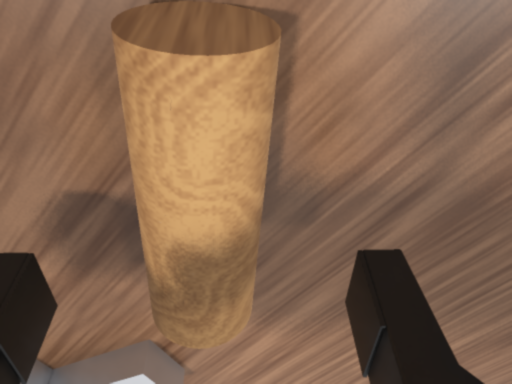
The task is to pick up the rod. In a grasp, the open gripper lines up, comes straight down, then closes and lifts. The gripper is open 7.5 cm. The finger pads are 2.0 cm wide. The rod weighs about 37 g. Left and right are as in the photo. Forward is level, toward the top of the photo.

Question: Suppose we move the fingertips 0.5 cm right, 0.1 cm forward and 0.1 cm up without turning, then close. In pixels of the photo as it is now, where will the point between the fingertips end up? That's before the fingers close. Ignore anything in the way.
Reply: (221, 278)

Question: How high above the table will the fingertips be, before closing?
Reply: 2.8 cm

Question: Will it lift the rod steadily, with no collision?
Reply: No
